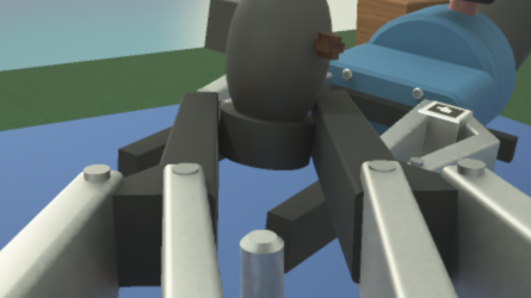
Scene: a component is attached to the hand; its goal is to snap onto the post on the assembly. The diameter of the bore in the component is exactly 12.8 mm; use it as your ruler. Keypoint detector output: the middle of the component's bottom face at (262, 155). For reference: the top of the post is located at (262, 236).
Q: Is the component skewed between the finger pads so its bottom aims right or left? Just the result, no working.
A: left
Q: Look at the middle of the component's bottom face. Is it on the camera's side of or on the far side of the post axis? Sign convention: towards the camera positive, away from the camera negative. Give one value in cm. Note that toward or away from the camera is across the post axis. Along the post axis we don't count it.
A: 1.0
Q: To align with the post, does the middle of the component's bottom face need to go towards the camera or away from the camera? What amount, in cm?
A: 1.0 cm away
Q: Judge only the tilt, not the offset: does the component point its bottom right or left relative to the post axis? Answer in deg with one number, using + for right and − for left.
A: -8
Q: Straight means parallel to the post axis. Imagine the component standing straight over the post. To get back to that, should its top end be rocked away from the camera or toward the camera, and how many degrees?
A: Toward the camera, 5 degrees.
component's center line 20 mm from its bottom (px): (274, 76)
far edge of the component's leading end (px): (262, 143)
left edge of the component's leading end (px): (216, 148)
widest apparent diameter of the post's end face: 29 px
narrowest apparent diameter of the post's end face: 14 px
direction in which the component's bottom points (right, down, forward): [-0.13, 0.97, 0.21]
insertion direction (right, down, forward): [0.02, 0.96, 0.29]
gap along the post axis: 2.7 cm
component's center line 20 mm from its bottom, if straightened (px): (262, 76)
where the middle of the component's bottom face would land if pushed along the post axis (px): (262, 253)
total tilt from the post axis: 10°
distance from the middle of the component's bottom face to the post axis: 1.0 cm
